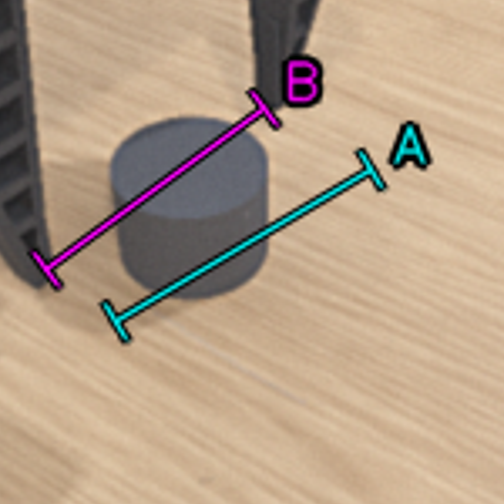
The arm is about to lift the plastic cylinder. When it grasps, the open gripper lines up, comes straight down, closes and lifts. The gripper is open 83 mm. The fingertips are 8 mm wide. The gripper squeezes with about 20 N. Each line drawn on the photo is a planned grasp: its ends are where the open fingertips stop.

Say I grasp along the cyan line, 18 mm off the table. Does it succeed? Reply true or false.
false
